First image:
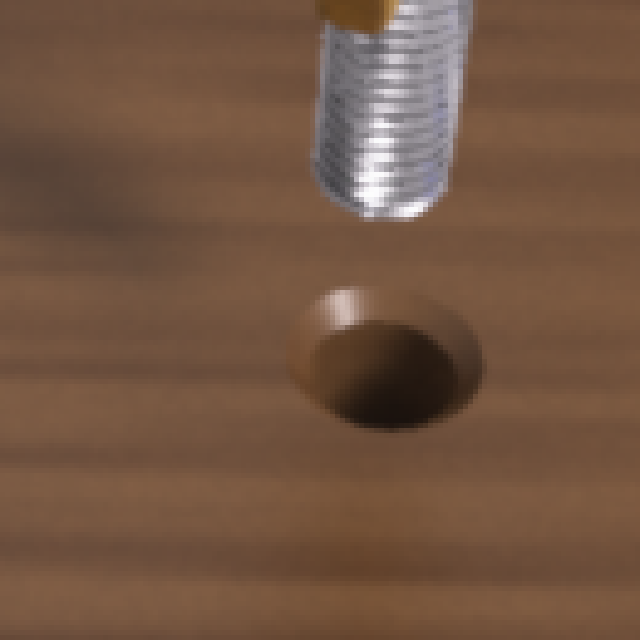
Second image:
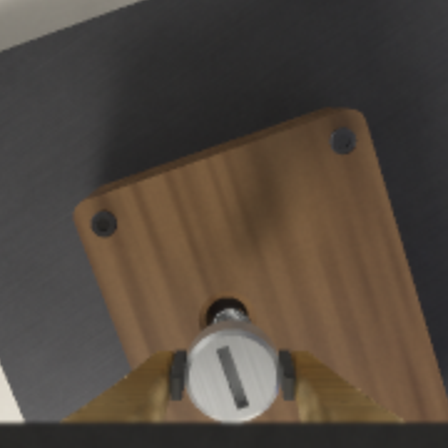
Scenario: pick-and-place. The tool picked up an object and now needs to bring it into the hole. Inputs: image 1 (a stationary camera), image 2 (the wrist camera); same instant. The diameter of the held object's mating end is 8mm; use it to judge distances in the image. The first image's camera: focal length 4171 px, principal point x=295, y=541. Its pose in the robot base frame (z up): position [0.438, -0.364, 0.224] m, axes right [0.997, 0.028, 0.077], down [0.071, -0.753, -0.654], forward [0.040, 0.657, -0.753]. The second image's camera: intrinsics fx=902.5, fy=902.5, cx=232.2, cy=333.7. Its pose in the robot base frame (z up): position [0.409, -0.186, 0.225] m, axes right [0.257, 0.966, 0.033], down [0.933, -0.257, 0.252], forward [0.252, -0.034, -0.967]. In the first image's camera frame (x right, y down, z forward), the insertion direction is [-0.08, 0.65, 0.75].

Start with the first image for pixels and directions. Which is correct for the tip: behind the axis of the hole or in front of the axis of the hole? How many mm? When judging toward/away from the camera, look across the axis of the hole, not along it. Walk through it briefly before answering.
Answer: The first image: tip at x=379, y=173, hole at x=384, y=358
The second image: tip at x=231, y=328, hole at x=227, y=319
Let g be the gap along the axis, d the offset away from the first image's camera, and s the offset to the right in the first image
s ≈ -1.7 mm
In the first image it looks 10.4 mm out along the axis: 0.69 g + 0.72 d = 10.4
In the second image it looks 0.6 mm across the axis (right is positive): 1.0 d + 0.07 s = 0.6
Solving: g = 14.3 mm, d = 0.7 mm
Final answer: Behind, 0.7 mm

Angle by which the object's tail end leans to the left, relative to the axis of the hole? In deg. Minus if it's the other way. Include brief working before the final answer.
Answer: Tip at x=379, y=173
10 mm back along its center line: x=394, y=45
If it were straight, that would be at x=396, y=42
The difference has a component of 1.2 px to the left
At about 18.16 px/mm, that's 1.2 / 18.16 = 0.1 mm
Its tail end leans asin(0.1 / 10) = 1° that way, so its tip points to the right
Final answer: +1
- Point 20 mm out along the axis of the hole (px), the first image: x=418, y=111
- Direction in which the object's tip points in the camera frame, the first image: [-0.07, 0.63, 0.77]
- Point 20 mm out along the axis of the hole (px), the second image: x=230, y=345
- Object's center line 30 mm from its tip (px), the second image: x=232, y=375
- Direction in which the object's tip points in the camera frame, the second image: [-0.01, -0.25, 0.97]
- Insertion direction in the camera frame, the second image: [-0.03, -0.25, 0.97]
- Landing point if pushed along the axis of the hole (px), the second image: x=229, y=311
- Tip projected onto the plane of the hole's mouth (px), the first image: x=357, y=345
